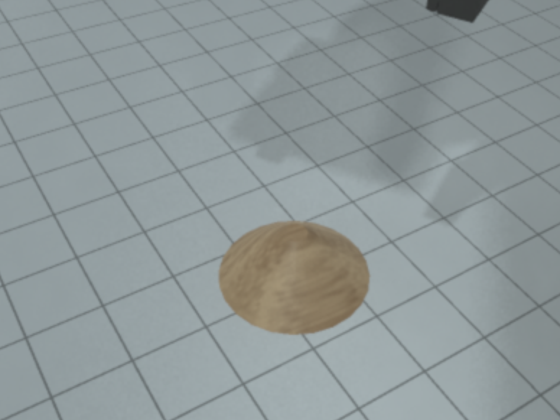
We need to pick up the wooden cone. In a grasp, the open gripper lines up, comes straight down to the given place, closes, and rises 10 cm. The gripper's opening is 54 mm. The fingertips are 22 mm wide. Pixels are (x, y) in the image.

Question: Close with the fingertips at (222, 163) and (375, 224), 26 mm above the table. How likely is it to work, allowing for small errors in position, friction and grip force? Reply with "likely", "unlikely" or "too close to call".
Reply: unlikely
